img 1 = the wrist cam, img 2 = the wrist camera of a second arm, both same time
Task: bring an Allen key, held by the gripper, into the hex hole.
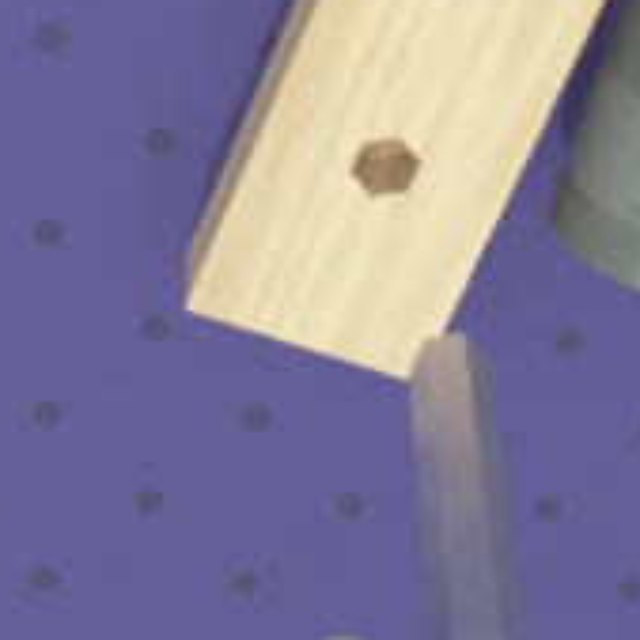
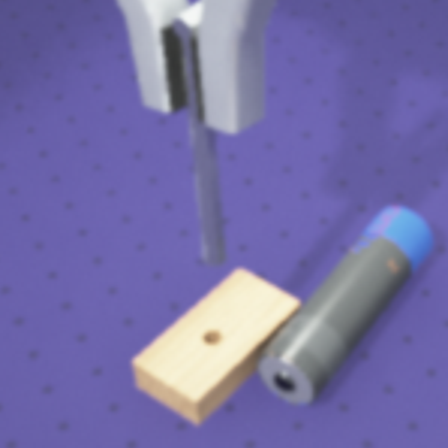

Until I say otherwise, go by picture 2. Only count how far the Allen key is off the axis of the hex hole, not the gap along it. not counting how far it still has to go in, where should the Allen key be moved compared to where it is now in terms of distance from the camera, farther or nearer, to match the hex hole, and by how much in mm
farther, 1.7 mm
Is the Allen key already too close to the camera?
Yes
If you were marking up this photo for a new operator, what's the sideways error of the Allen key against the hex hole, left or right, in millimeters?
Right, 2.8 mm
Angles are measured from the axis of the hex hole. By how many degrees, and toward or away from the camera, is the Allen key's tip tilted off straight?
2.4 degrees, toward the camera.
